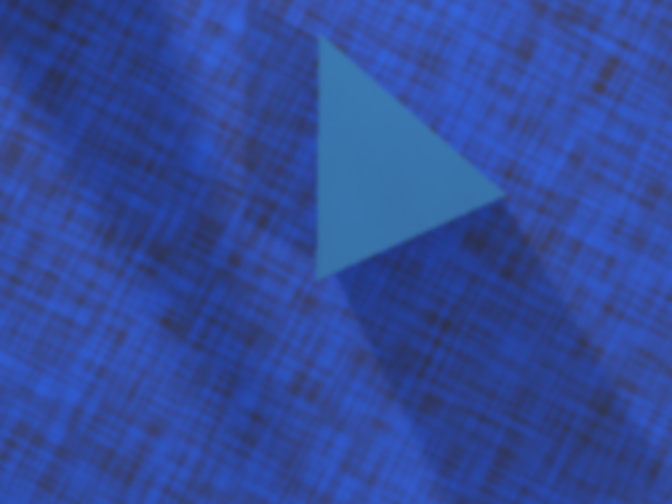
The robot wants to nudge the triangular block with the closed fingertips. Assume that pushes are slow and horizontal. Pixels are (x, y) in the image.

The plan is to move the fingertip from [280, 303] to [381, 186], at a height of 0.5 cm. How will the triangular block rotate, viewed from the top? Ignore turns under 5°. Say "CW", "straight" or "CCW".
CCW
